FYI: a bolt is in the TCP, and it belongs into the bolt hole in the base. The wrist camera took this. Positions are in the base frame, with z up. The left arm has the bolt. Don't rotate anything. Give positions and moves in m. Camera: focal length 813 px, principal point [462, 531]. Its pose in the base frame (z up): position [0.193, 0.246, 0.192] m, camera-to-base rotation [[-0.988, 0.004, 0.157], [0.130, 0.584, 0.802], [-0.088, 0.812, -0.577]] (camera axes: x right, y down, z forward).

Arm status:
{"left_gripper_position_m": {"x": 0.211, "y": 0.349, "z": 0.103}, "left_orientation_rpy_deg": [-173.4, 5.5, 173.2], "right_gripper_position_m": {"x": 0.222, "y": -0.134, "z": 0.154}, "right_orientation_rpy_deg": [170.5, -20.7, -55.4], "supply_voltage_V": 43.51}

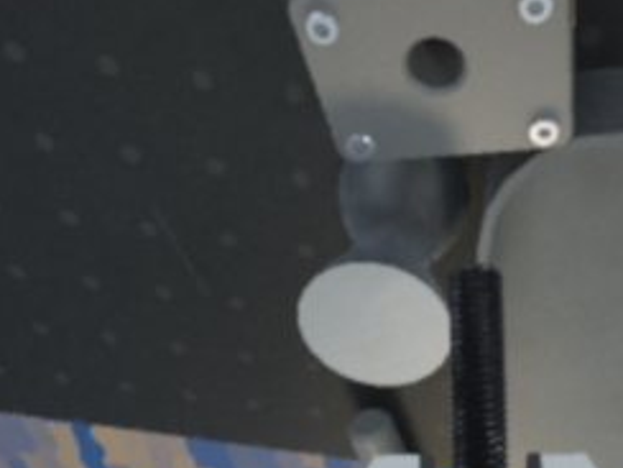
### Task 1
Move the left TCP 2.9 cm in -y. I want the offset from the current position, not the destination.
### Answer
{"x": 0.000, "y": -0.029, "z": 0.000}
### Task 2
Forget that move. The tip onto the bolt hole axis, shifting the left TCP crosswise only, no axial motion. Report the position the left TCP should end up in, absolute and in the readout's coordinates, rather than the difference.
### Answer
{"x": 0.219, "y": 0.337, "z": 0.106}
